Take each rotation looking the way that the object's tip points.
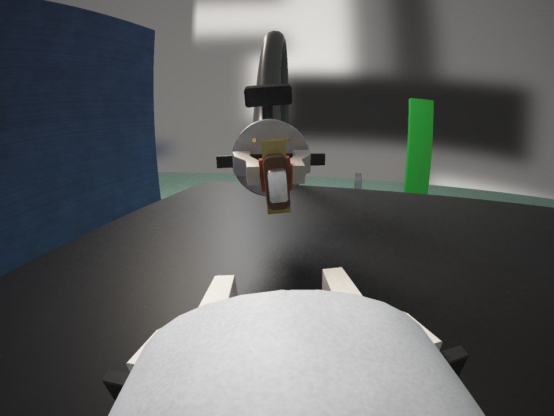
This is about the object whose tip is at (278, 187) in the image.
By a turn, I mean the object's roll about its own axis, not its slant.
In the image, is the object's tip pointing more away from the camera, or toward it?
toward

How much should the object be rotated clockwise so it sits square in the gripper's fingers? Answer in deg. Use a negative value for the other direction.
-4.4
